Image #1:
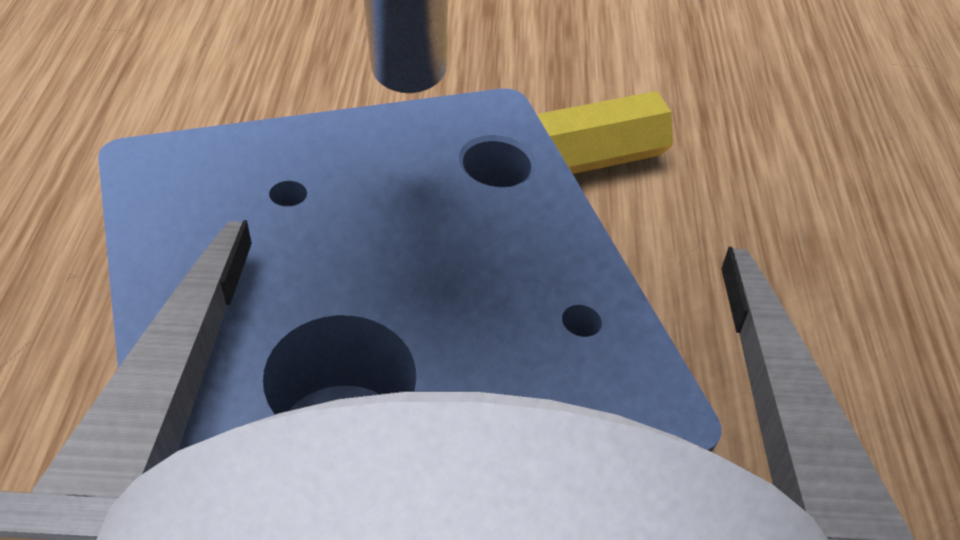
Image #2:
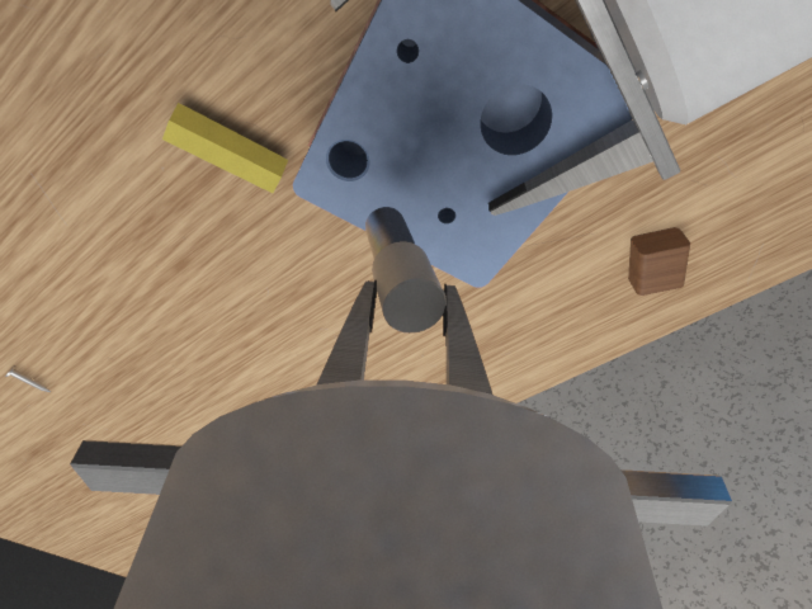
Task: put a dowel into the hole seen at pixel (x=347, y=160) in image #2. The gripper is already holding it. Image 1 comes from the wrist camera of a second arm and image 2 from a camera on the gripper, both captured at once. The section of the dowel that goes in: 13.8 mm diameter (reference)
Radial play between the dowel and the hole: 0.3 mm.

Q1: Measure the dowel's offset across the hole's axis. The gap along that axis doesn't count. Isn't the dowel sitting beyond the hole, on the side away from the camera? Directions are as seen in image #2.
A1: Yes

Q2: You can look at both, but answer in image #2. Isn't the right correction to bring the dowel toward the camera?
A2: Yes

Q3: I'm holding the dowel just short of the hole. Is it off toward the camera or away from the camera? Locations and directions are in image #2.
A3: It's off away from the camera.

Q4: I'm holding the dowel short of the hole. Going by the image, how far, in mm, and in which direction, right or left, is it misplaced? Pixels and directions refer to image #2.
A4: 17.3 mm, right

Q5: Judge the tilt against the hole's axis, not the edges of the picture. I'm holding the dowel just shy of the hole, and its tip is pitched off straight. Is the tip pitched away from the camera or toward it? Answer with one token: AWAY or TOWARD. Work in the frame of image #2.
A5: AWAY

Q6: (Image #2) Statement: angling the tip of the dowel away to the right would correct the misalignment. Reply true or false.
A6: true
